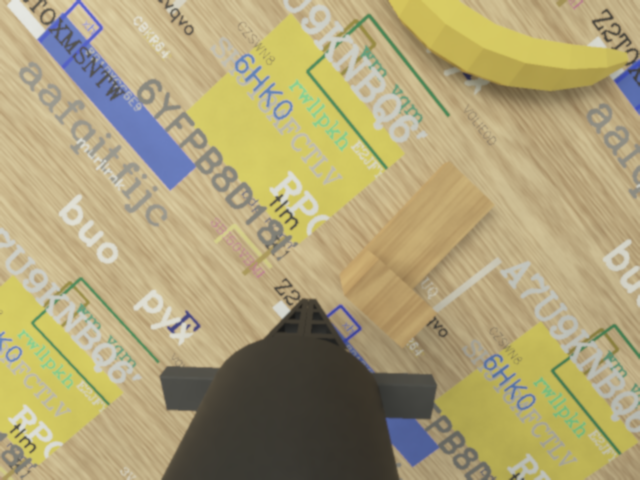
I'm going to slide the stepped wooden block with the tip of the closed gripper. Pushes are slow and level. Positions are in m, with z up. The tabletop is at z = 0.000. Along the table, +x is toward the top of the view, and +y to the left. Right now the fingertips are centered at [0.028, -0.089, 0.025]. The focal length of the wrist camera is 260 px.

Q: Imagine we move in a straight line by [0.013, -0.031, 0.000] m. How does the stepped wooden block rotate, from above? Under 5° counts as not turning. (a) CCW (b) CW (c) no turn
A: c

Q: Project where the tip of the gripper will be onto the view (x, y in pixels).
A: [359, 284]

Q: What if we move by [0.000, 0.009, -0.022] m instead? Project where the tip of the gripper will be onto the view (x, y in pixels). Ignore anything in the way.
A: [299, 294]

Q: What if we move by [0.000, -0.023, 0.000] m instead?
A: [346, 304]

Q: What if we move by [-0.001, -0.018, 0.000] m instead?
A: [338, 305]

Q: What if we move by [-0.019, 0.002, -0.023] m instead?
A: [308, 319]

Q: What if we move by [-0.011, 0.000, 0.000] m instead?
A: [309, 321]

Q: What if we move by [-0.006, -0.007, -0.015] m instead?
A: [320, 305]

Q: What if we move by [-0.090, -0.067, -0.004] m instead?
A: [410, 434]
